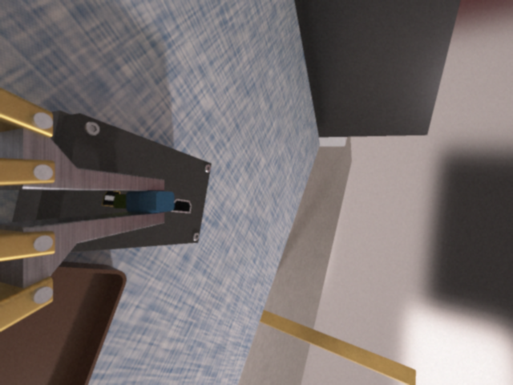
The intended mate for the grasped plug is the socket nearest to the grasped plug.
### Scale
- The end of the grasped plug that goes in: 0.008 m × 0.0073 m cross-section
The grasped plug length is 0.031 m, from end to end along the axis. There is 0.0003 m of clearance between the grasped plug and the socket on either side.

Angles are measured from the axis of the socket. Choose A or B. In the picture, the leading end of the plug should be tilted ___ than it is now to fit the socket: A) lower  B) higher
B
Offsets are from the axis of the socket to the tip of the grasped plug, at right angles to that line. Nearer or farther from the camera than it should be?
farther
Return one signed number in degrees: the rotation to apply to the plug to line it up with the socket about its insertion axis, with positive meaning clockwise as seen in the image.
7.5
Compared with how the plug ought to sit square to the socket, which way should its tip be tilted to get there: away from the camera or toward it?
Away from the camera
